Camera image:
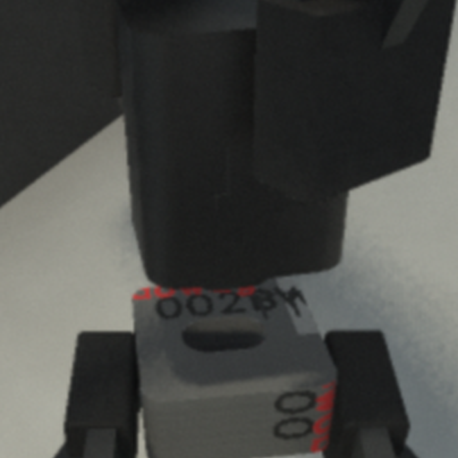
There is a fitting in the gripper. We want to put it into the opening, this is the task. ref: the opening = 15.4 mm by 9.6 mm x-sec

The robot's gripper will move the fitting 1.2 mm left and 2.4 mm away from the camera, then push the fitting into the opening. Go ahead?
Not yet. Roll the fitting 3° clockwise, as seen from its rear end. Then make that move, and slide it straight in.
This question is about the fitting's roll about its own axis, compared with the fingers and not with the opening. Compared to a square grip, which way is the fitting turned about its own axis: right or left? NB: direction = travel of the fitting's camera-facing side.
left
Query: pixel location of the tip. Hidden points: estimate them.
(231, 276)
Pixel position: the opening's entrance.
(224, 333)
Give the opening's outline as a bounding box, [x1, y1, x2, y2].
[182, 316, 265, 351]
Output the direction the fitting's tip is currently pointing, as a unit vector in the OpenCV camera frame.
[0.03, 0.83, 0.56]
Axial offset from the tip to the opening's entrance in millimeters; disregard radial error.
14.2 mm
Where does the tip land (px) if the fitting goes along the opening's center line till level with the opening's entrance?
(230, 341)
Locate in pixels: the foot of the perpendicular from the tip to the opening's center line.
(224, 268)
